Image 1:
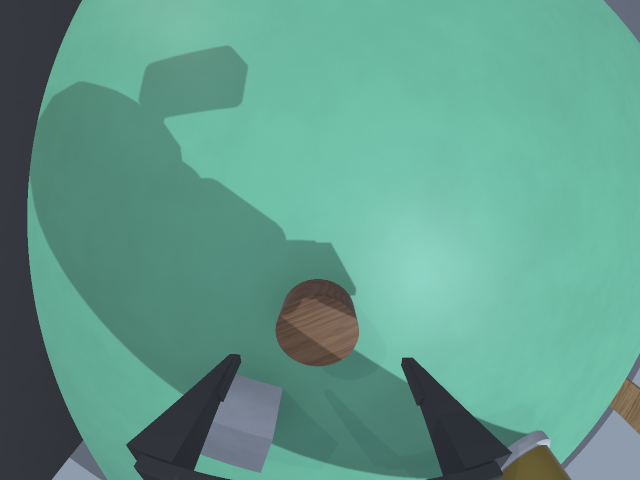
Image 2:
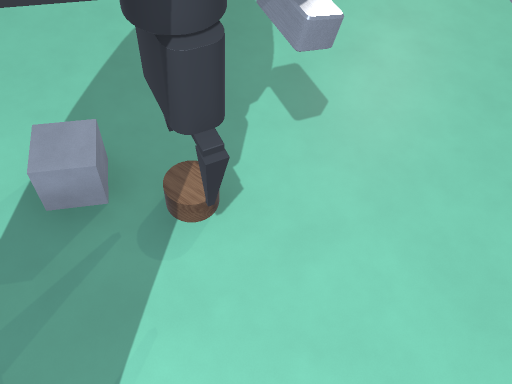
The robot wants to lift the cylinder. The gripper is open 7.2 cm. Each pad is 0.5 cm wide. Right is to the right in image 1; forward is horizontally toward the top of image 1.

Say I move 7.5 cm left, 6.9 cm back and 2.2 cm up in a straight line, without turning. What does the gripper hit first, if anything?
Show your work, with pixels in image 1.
Path of the gripper's tip: (321, 363) to (187, 461)
Height above the table: 4.9 cm to 7.1 cm
Nothing is in the way.
Answer: Nothing
